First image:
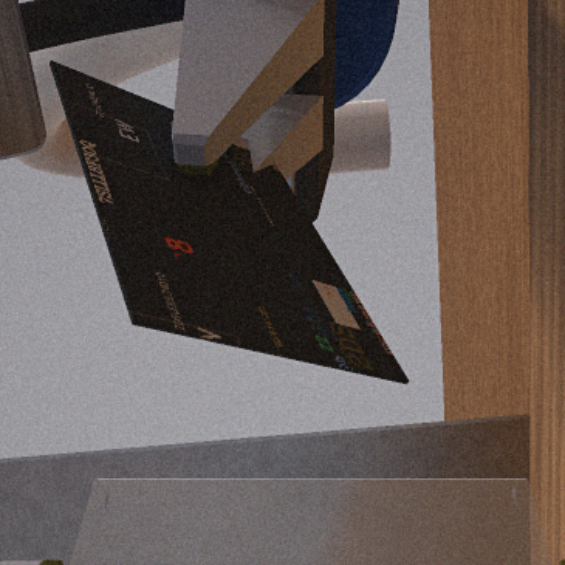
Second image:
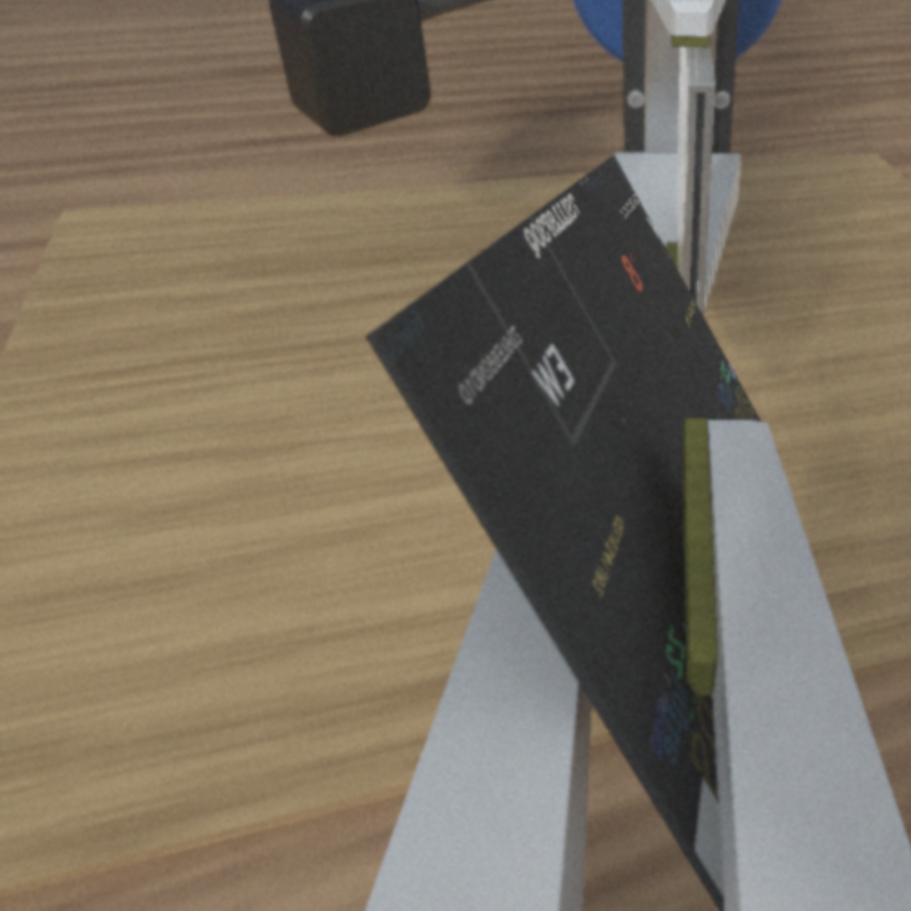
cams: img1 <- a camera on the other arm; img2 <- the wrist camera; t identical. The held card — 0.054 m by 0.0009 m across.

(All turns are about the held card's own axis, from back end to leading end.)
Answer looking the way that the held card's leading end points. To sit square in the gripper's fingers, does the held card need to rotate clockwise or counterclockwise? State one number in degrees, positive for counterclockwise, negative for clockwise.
-30
